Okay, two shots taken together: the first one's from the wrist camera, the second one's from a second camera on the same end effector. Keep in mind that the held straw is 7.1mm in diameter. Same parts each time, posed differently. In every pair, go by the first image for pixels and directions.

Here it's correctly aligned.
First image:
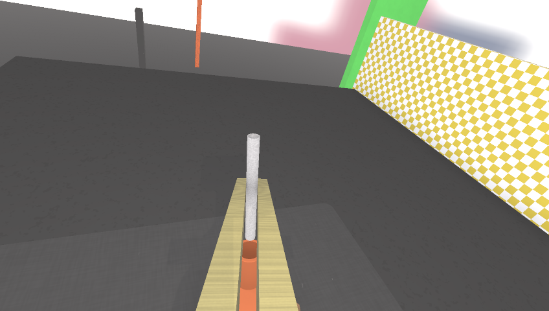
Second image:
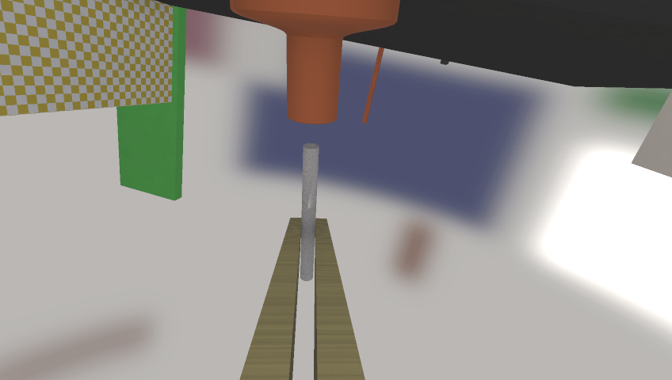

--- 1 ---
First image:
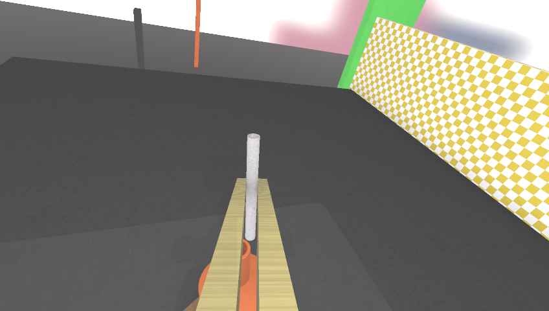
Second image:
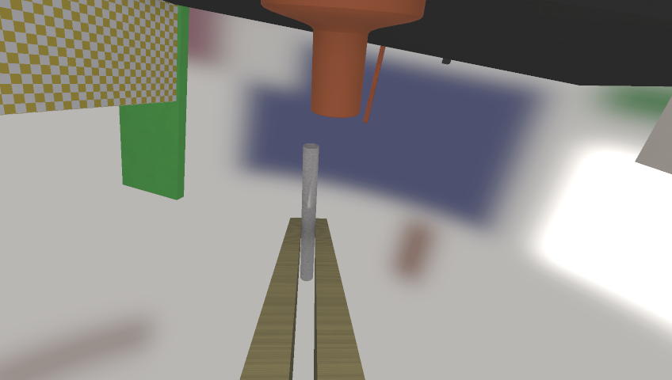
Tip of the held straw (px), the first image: (250, 236)
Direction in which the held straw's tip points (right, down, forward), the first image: [-0.07, 0.88, 0.47]

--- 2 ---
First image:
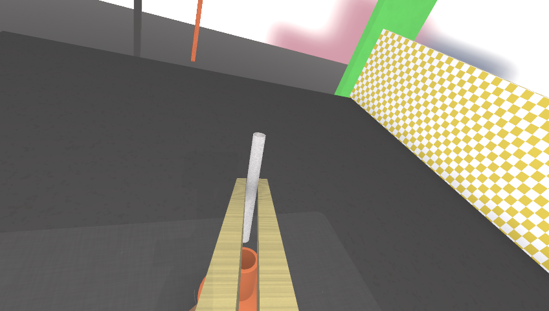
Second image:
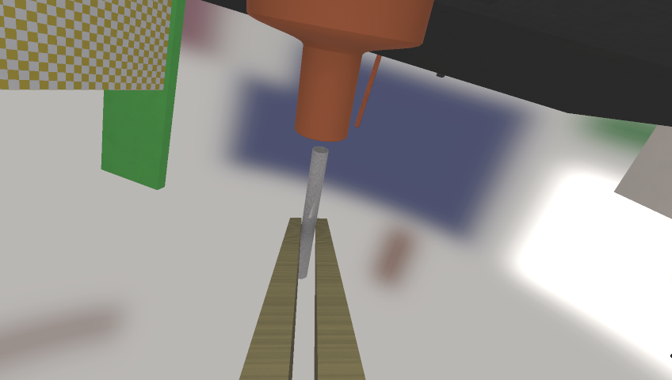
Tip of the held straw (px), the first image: (243, 238)
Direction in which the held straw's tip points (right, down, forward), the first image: [-0.16, 0.90, 0.41]

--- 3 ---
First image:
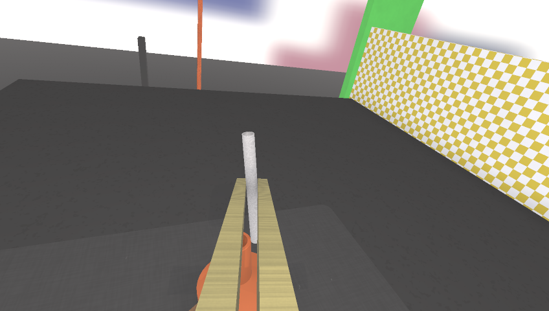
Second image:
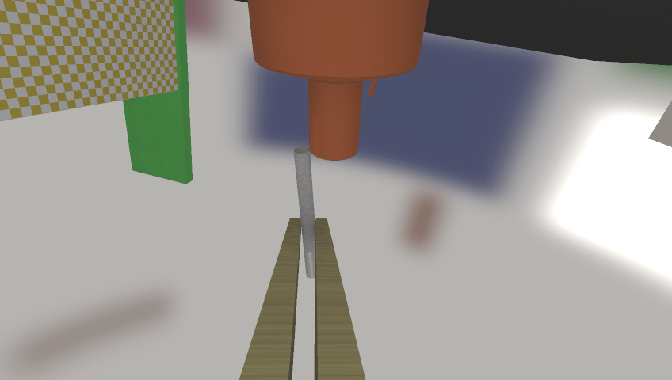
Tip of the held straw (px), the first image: (255, 239)
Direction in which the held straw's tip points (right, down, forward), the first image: [0.03, 0.91, 0.41]

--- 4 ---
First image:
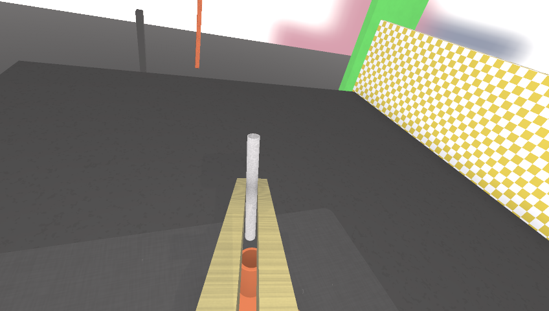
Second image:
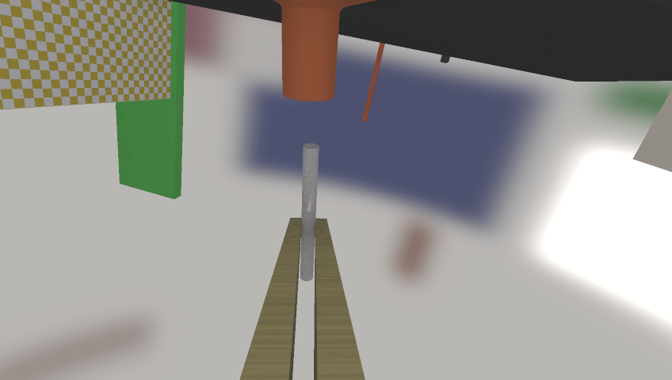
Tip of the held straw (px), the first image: (250, 236)
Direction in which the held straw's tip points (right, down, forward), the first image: [-0.07, 0.88, 0.47]

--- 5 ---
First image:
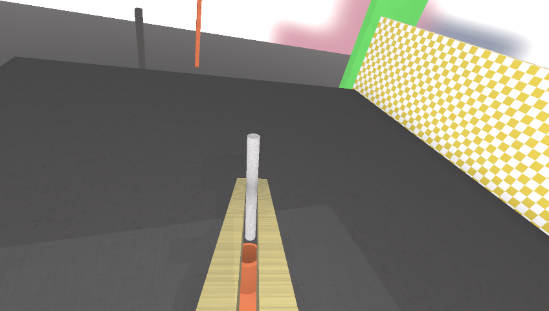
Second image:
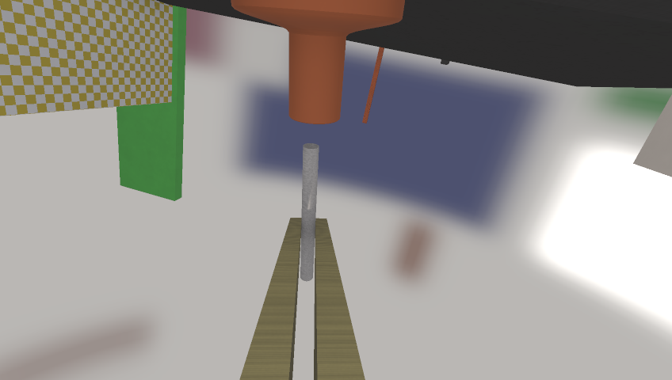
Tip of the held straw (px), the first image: (250, 236)
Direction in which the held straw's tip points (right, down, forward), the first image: [-0.07, 0.88, 0.48]
